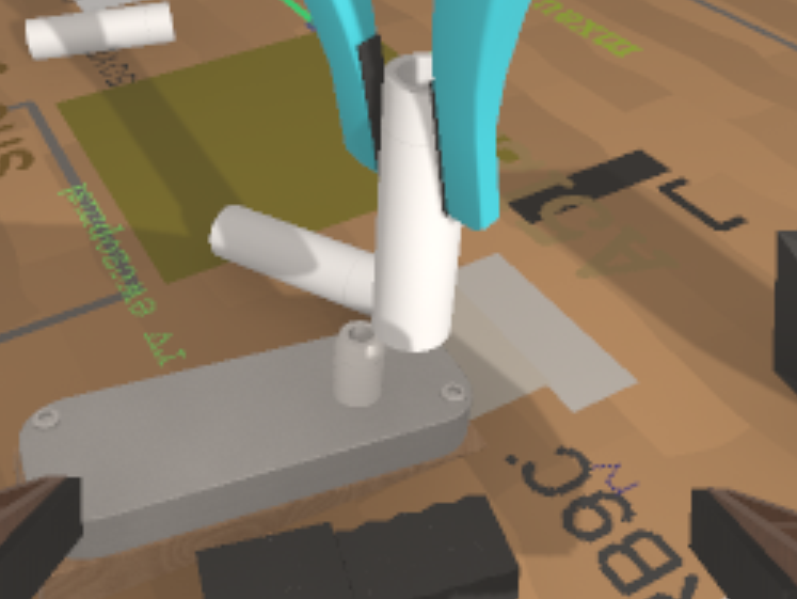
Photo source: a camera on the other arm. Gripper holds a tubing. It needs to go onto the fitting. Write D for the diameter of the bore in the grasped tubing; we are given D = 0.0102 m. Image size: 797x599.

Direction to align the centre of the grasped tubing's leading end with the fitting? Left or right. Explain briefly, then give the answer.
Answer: Leading end at (410, 326), fitting at (361, 333)
Gap along the axis ≈ 9.9 mm
Pushed straight on, it lands at (405, 369)
Its miss has a component of 48.0 px right
Scale that way ≈ 5.48 px/mm
Offset = 48.0 / 5.48 = 8.8 mm
Answer: Left
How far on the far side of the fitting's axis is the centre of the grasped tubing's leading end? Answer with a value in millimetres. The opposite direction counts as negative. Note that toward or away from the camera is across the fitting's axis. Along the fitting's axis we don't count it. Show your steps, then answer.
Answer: Leading end at (410, 326), fitting at (361, 333)
Gap along the axis ≈ 9.9 mm
Pushed straight on, it lands at (405, 369)
Its miss has a component of 31.3 px toward the camera
Scale that way ≈ 3.55 px/mm
Offset = 31.3 / 3.55 = 8.8 mm
Answer: -8.8
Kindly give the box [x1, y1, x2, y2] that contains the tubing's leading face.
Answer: [371, 301, 449, 353]
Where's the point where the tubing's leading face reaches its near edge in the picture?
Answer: (409, 353)
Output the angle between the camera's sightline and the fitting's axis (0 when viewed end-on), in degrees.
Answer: 51 deg
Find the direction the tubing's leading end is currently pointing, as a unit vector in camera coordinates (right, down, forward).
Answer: [-0.04, 0.80, 0.60]
